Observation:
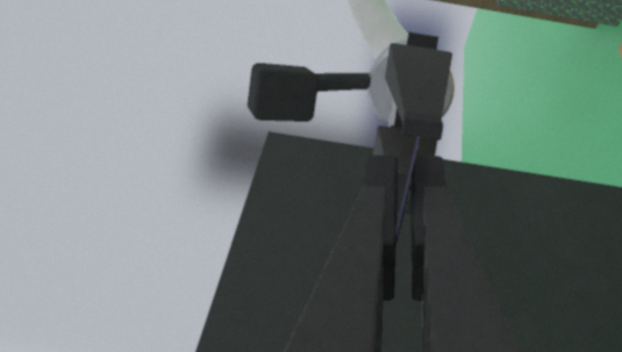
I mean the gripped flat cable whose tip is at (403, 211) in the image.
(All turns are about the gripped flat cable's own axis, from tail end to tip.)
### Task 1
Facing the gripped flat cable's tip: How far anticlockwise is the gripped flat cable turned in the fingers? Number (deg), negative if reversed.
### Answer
13
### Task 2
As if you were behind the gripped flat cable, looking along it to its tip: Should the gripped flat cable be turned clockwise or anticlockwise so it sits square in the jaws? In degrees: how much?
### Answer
Anticlockwise, 13°
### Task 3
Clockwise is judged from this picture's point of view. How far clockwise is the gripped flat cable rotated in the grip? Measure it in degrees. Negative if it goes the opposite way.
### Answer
13
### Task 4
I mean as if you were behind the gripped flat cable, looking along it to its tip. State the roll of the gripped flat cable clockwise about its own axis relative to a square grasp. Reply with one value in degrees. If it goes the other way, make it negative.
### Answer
13
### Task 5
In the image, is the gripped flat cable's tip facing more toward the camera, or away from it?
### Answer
Away
